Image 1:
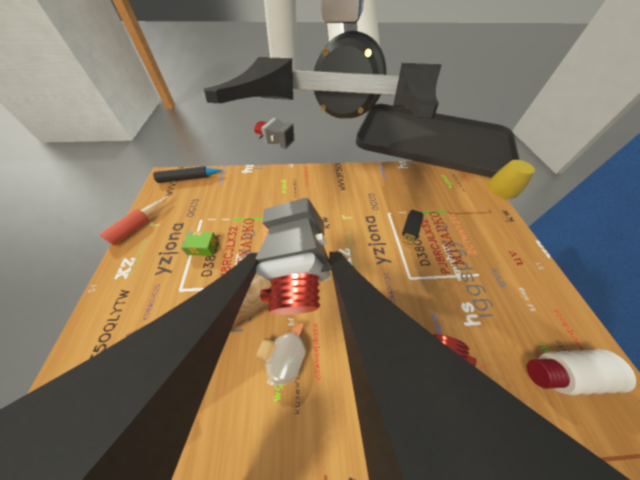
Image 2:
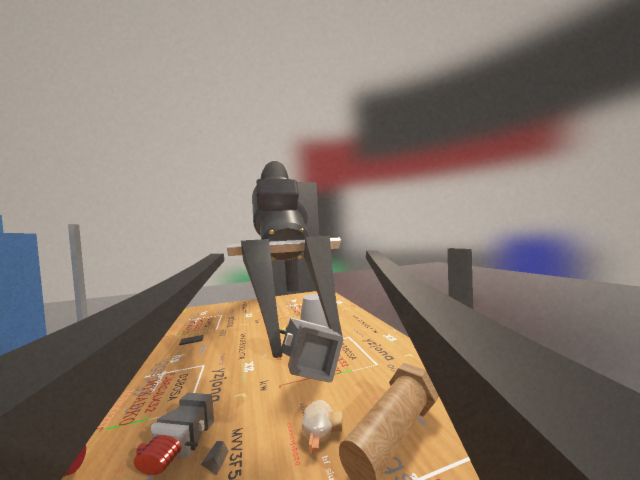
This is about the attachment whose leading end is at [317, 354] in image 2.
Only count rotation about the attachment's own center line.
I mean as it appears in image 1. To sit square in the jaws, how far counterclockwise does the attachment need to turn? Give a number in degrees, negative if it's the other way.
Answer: -22
